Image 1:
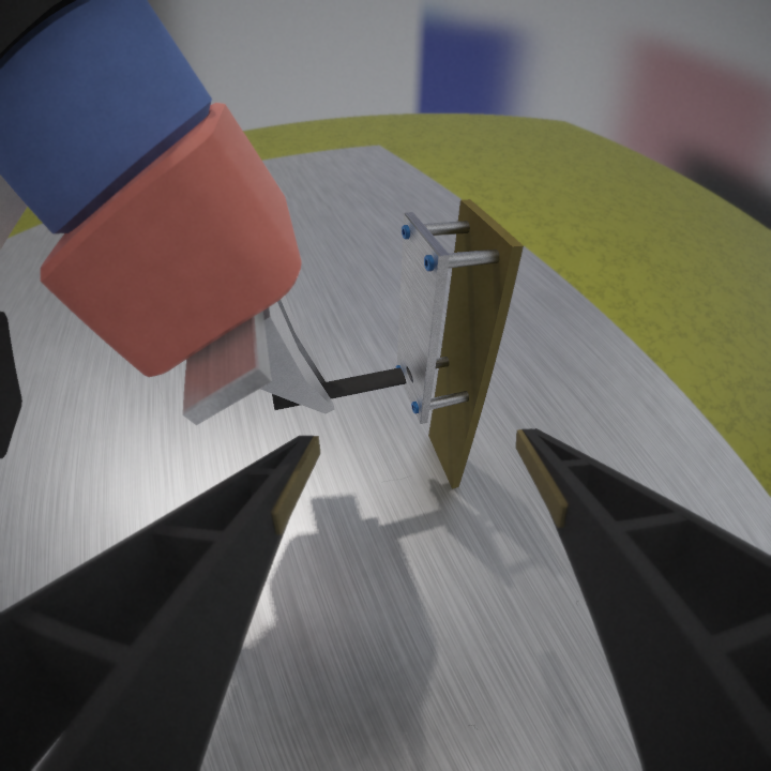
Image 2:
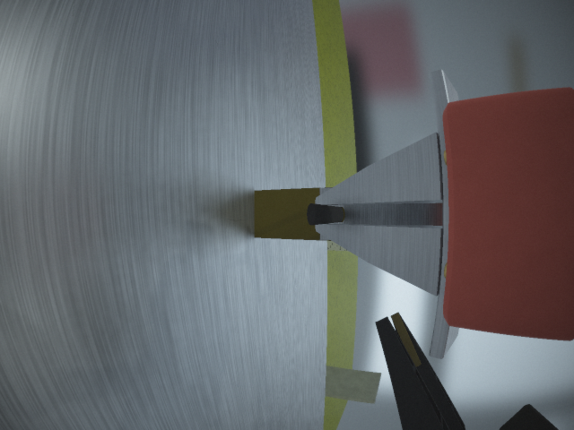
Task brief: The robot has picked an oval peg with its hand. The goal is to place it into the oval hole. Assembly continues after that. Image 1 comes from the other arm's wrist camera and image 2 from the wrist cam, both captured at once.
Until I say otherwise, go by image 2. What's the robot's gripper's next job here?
It's lined up and straight, so push it straight in.
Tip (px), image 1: (402, 375)
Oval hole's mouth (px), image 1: (409, 374)
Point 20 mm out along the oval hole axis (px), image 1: (365, 383)
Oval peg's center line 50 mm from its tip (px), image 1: (289, 398)
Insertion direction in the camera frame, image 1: [0.96, -0.19, 0.21]
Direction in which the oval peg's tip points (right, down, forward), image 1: [0.96, -0.19, 0.21]
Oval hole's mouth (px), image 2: (341, 214)
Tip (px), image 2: (340, 214)
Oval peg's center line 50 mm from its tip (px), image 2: (316, 214)
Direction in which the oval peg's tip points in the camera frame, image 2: [0.42, 0.00, 0.91]
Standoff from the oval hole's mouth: 3 mm
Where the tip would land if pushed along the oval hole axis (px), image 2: (341, 214)
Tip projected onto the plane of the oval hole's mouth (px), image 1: (409, 374)
